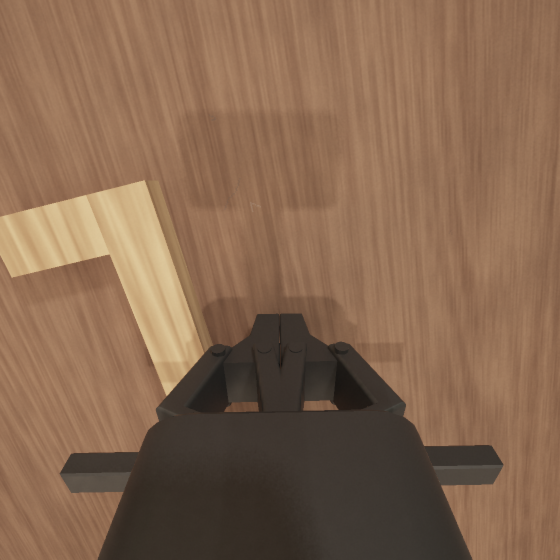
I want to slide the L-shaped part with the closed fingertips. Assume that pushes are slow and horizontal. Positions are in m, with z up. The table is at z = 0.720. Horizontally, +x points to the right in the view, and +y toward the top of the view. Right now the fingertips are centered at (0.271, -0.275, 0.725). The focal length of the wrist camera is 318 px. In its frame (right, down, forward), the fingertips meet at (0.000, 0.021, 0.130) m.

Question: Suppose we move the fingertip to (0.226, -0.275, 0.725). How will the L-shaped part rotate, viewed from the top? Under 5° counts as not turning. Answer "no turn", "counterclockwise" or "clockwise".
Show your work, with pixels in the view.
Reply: The push goes from (279, 332) to (169, 332).
In the view, it goes mostly left.
The center of mass is at (138, 288).
The push's line passes below the center of mass.
Pushing left, below the center of mass, turns it clockwise.
Answer: clockwise

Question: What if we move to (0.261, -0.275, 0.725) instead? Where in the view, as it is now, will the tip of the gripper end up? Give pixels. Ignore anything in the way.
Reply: (256, 332)

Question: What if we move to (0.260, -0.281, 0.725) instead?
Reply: (253, 345)

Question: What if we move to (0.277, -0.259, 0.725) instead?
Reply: (294, 295)
